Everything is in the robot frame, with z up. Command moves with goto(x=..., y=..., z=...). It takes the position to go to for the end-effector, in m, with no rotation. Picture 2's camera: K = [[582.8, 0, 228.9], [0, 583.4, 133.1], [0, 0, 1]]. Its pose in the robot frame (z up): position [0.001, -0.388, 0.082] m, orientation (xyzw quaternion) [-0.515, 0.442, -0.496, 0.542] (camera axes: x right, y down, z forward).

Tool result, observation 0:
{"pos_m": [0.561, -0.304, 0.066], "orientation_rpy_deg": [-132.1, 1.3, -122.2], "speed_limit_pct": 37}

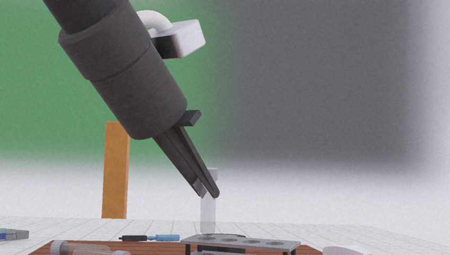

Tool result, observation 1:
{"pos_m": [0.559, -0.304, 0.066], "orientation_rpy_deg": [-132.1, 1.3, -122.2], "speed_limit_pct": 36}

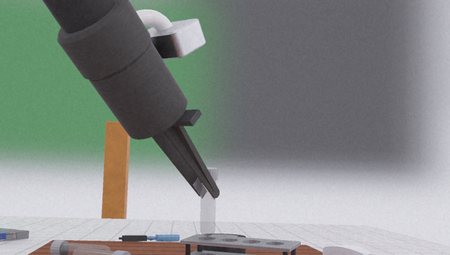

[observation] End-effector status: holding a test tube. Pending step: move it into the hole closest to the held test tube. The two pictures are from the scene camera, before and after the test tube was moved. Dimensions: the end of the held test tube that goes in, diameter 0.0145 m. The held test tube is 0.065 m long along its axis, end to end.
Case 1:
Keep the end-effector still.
goto(x=0.559, y=-0.304, z=0.066)

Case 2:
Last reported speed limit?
36%
